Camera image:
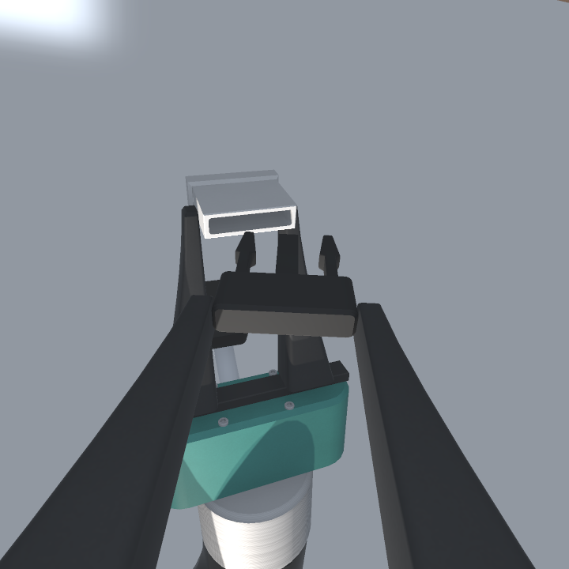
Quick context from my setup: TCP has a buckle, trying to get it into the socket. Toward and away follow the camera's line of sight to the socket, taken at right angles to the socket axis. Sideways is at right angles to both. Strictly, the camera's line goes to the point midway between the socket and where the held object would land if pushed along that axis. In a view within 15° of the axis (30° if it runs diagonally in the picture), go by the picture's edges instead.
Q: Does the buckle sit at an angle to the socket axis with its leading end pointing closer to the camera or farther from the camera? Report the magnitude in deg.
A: farther, 11 deg
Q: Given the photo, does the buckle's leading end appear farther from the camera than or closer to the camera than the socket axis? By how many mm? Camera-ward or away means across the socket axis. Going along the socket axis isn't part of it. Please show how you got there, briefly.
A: Leading end at (288, 241), socket at (251, 222)
Gap along the axis ≈ 25.7 mm
Pushed straight in, it lands at (265, 208)
Its miss has a component of 4.2 px closer to the camera
Scale that way ≈ 2.33 px/mm
Offset = 4.2 / 2.33 = 1.8 mm
Answer: closer, 1.8 mm
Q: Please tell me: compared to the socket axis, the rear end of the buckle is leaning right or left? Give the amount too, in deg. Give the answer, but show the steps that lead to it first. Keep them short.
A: Leading end at (288, 241)
30 mm back along its center line: (285, 295)
If it were straight, that would be at (324, 295)
The difference has a component of 33.1 px left
At about 3.71 px/mm, that's 33.1 / 3.71 = 8.9 mm
Its rear end leans asin(8.9 / 30) = 17° that way, so its leading end points right
Answer: left, 17 deg
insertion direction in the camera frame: [-0.32, -0.56, 0.76]
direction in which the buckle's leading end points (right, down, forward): [0.03, -0.57, 0.82]
